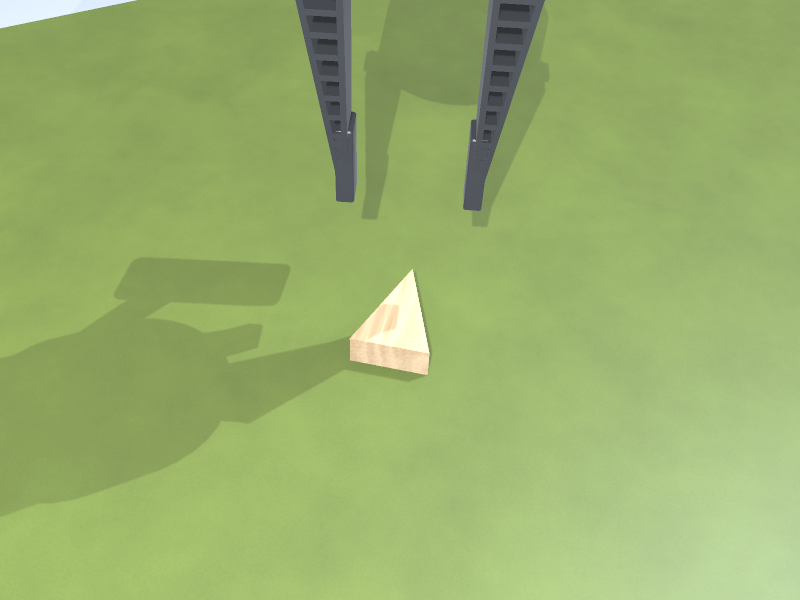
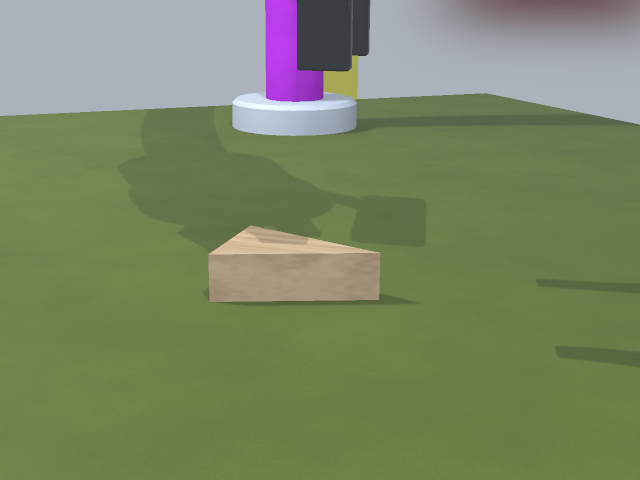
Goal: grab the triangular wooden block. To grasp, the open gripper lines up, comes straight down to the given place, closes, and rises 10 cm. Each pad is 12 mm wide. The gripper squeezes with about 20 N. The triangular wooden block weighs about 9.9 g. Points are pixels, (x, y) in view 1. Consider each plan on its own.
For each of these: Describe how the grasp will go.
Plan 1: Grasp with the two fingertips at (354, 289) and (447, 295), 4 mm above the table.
It's held firmly, and lifts cleanly.
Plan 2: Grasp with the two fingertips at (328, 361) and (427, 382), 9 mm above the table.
The fingers miss it, and close on air.
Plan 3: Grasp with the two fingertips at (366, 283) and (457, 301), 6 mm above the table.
It's held firmly, and lifts cleanly.
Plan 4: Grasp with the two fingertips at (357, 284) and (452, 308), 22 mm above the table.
A finger catches its edge, and pushes it aside.
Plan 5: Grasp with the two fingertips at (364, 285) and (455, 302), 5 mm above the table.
It's held firmly, and lifts cleanly.
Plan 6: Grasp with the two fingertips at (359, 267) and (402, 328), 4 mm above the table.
A finger hits the triangular wooden block on the way in.
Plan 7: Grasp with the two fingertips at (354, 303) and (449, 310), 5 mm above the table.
It's held firmly, and lifts cleanly.
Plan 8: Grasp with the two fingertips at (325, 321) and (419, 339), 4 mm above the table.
A finger hits the triangular wooden block on the way in.
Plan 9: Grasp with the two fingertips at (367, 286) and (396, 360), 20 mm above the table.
A finger catches its edge, and pushes it aside.
